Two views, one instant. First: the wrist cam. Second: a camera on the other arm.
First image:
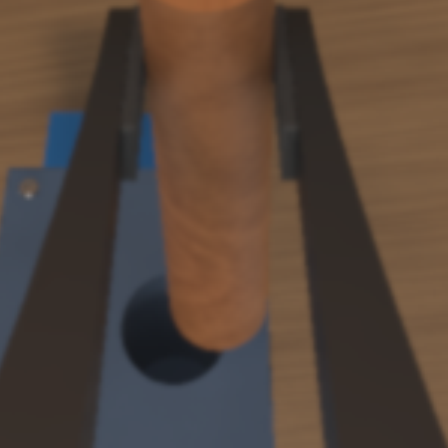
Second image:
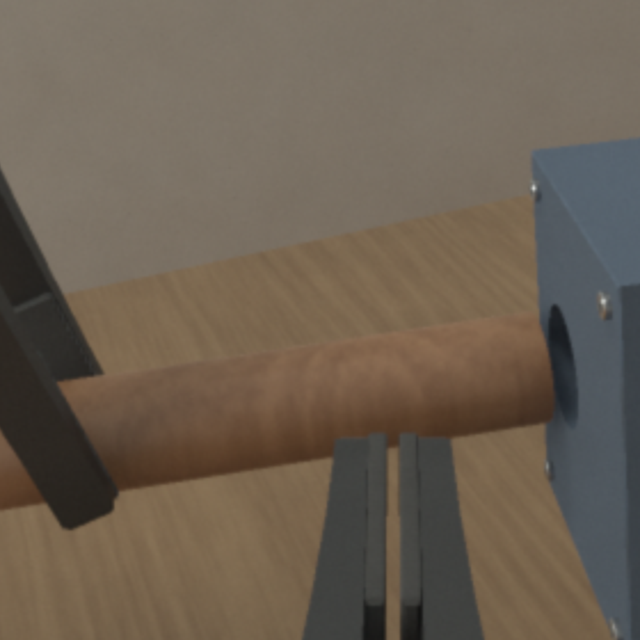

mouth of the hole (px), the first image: [174, 326]
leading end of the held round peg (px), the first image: [219, 298]
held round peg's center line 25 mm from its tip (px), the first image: [216, 236]
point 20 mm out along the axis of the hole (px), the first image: [174, 279]
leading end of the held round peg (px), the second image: [539, 366]
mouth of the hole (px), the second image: [563, 366]
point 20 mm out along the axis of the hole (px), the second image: [448, 381]
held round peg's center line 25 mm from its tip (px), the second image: [401, 388]
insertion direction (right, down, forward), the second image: [0.99, -0.11, 0.09]
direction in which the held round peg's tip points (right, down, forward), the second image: [0.98, -0.13, 0.13]
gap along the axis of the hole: 2 mm
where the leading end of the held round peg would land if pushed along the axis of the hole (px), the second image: [552, 365]
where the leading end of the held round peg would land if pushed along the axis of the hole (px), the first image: [218, 304]
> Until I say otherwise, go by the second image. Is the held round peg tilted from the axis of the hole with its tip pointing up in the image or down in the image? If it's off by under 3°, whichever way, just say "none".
none
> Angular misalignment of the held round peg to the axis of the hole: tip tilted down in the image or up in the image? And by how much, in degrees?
1° up
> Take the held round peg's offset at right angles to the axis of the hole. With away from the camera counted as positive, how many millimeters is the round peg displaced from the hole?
10 mm
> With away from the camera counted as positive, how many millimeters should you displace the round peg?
-10 mm
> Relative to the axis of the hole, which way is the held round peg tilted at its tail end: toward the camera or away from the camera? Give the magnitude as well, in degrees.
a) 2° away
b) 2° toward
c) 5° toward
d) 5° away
b
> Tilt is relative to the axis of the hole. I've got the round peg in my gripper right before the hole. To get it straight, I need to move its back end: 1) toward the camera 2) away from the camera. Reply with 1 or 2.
2
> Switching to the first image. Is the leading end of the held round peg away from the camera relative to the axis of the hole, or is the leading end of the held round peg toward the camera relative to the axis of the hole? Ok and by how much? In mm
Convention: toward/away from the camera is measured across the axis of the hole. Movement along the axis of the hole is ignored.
5 mm away
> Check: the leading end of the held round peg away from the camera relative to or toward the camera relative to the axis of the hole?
away
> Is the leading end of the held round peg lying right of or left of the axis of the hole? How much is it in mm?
9 mm right
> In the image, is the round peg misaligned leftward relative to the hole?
No
